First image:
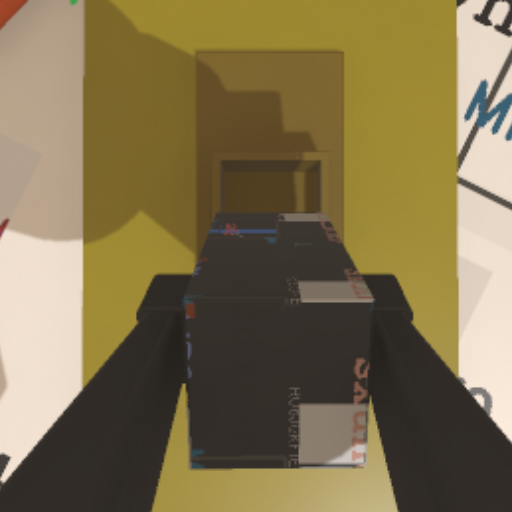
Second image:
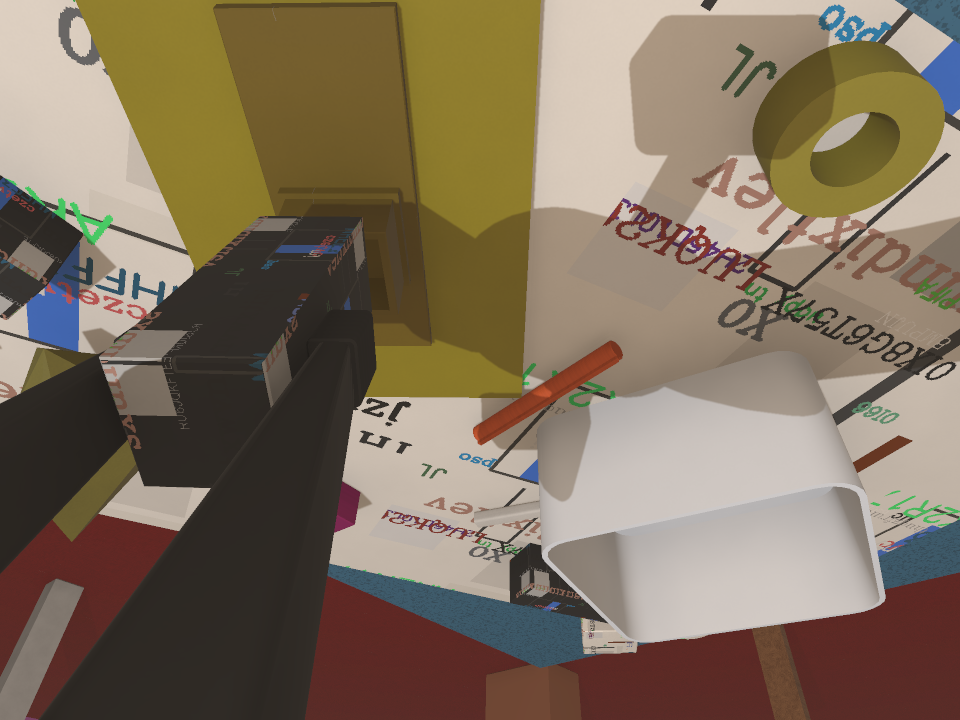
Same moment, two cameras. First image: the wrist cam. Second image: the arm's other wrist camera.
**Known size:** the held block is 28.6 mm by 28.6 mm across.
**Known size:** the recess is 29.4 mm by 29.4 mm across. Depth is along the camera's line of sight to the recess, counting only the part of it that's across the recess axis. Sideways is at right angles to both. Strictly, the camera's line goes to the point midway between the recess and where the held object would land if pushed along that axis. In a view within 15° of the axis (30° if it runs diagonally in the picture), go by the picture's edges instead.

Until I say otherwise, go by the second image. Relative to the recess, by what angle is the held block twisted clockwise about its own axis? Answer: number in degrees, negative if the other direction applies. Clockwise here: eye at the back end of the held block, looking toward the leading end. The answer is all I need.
0

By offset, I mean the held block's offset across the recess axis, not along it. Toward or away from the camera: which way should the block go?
Away from the camera

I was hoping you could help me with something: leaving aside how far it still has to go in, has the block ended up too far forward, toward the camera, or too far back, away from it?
forward

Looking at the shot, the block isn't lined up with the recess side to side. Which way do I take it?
Right

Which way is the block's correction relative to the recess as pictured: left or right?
Right

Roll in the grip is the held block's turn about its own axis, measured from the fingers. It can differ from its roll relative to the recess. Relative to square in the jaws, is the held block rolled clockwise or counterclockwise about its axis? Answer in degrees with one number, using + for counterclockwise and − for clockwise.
0

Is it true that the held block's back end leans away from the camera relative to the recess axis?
No

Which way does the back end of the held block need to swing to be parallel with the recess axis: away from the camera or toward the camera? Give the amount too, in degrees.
Away, 16°

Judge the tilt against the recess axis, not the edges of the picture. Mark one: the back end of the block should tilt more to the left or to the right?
right
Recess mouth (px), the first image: [270, 210]
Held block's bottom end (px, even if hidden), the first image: [270, 264]
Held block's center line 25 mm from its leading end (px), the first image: [272, 290]
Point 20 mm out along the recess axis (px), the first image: [270, 198]
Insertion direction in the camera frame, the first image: [0.00, 0.01, 1.00]
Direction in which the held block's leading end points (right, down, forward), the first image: [-0.02, -0.29, 0.96]
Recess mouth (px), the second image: [338, 276]
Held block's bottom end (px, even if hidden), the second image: [318, 264]
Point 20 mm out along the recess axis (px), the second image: [327, 319]
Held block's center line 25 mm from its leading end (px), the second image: [292, 300]
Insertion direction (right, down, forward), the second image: [0.02, -0.74, 0.67]
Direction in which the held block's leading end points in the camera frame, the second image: [0.05, -0.50, 0.87]
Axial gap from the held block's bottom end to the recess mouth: 14.8 mm
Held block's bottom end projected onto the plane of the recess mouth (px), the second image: [328, 233]
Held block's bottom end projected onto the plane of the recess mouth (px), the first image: [271, 268]
